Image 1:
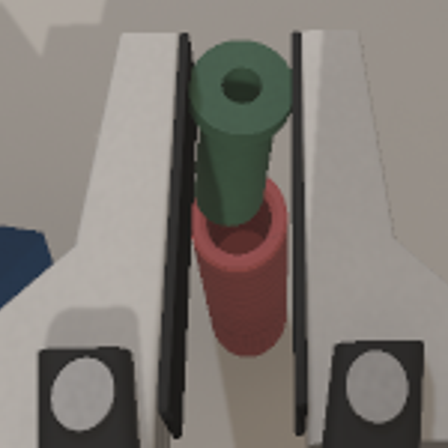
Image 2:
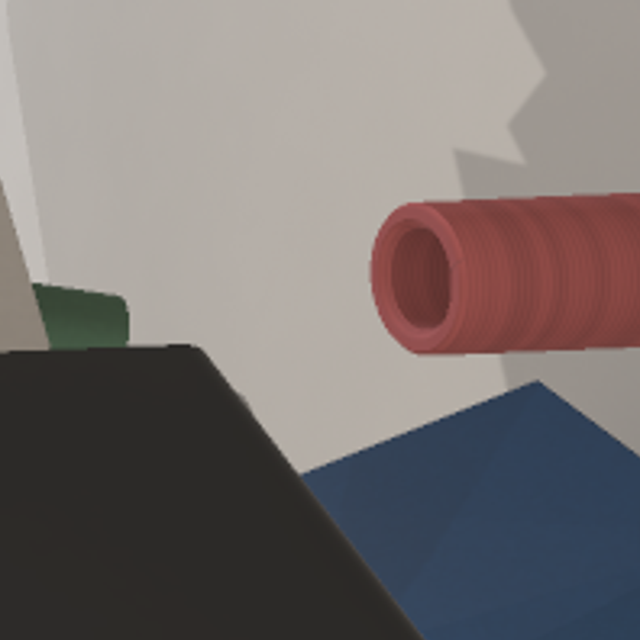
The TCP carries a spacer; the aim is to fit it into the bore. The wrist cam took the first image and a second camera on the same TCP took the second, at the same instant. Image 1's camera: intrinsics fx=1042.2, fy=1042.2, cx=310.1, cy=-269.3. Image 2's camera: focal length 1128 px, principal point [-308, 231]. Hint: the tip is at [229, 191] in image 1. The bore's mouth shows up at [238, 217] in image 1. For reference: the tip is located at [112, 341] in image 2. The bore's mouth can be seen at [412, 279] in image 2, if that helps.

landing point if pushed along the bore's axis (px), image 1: [237, 257]
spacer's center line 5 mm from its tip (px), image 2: [49, 331]
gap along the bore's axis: 25.6 mm
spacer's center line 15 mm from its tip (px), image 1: [238, 115]
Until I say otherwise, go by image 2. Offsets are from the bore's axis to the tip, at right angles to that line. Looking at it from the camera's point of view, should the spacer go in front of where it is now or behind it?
behind
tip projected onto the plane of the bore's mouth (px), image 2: [436, 328]
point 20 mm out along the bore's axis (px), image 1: [232, 163]
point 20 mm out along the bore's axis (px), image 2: [166, 289]
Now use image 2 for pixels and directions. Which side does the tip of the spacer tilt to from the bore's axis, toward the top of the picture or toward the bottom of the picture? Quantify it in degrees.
11.2° down
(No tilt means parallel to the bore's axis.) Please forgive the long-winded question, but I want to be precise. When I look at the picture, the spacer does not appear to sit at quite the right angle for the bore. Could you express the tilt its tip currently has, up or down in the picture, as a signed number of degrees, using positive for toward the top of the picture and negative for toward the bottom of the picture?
-11.2°
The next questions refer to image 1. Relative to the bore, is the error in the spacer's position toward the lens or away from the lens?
Toward the lens
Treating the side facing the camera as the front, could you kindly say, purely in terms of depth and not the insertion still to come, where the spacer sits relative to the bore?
In front of it
